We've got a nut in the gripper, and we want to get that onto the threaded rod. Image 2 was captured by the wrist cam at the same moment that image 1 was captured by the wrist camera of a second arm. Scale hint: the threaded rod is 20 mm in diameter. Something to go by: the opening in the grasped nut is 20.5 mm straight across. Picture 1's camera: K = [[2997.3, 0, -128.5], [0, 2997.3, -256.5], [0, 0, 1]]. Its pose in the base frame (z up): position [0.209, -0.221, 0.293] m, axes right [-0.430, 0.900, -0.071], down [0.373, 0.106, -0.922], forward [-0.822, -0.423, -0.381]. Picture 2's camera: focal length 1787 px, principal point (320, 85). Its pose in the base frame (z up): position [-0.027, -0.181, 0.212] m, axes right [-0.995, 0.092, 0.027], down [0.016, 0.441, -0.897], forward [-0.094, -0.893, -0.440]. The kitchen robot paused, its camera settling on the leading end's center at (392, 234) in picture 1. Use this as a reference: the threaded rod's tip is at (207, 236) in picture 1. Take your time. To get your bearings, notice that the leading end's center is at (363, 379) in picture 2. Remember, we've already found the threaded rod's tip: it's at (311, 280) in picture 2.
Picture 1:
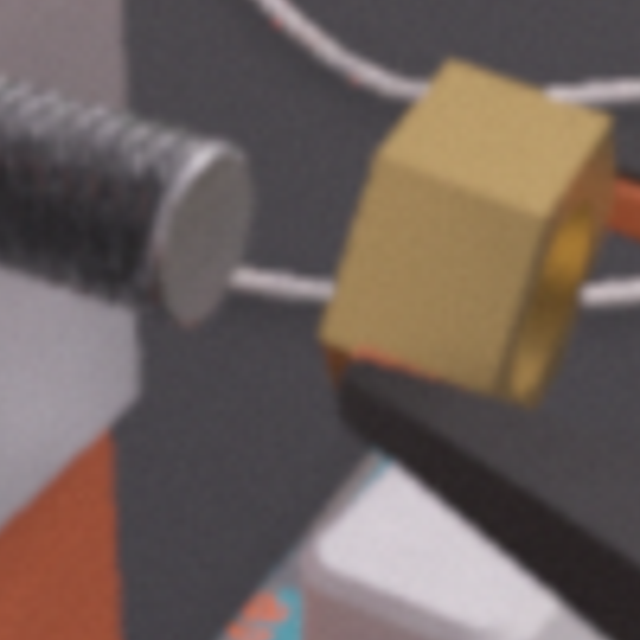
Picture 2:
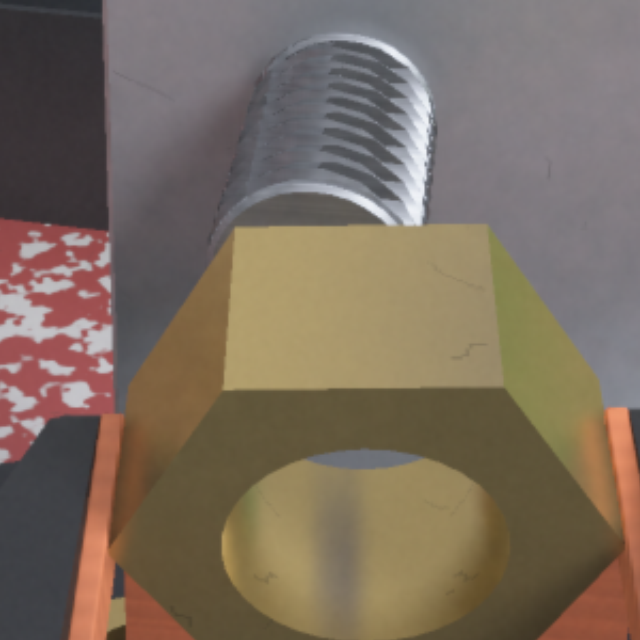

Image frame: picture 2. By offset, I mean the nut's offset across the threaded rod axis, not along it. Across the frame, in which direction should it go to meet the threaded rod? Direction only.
left
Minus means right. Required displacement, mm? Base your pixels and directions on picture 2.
6 mm
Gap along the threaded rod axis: 18 mm
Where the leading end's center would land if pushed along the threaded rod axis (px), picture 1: (236, 187)
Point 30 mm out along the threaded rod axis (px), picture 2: (268, 497)
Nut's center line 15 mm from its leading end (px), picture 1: (534, 289)
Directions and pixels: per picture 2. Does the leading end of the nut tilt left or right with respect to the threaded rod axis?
Left
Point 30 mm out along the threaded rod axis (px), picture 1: (474, 320)
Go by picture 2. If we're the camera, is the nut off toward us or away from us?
toward us
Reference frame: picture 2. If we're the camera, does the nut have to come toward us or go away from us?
away from us
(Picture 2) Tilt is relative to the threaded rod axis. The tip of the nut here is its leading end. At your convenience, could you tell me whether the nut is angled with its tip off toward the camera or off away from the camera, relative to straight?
Toward
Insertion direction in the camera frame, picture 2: [0.10, -0.44, 0.89]
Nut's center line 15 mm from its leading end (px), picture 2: (365, 528)
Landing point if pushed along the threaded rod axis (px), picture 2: (379, 259)
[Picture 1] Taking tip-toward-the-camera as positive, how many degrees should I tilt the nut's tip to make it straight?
-10 degrees
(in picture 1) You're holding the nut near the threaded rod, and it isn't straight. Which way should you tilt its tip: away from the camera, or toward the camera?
away
